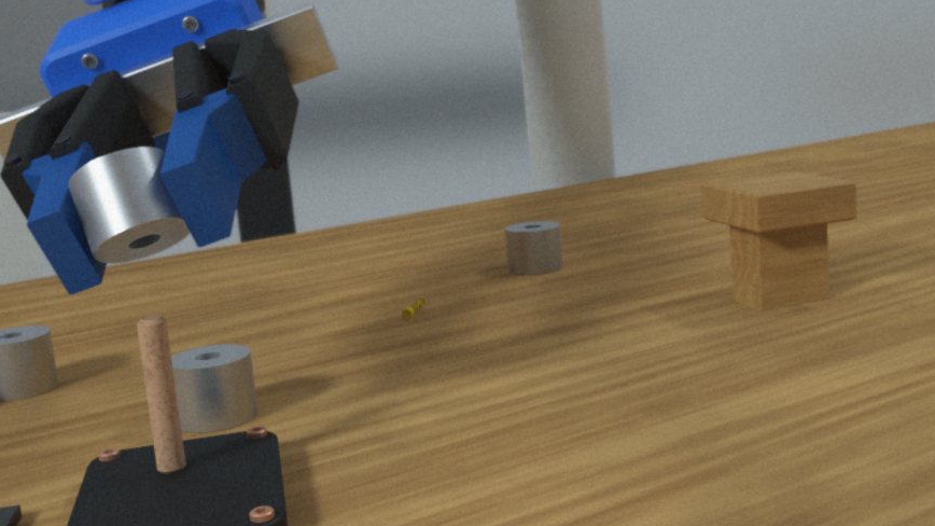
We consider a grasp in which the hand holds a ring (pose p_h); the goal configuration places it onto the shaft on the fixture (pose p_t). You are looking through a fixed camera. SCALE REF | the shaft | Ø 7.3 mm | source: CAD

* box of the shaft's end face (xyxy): [140, 315, 161, 320]
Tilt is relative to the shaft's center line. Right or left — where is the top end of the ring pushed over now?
It is pushed over to the left.
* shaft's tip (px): (150, 317)
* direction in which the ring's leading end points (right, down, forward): [0.40, 0.89, -0.22]
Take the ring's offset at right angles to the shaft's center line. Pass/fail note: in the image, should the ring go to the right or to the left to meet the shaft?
To the left
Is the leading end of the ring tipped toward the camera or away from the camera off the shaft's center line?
toward
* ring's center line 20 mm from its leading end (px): (119, 172)
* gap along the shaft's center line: 19.1 mm
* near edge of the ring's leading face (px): (137, 226)
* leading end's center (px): (144, 241)
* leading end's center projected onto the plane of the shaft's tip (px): (154, 314)
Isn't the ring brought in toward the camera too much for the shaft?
No
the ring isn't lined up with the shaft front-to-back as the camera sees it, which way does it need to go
forward, toward the camera
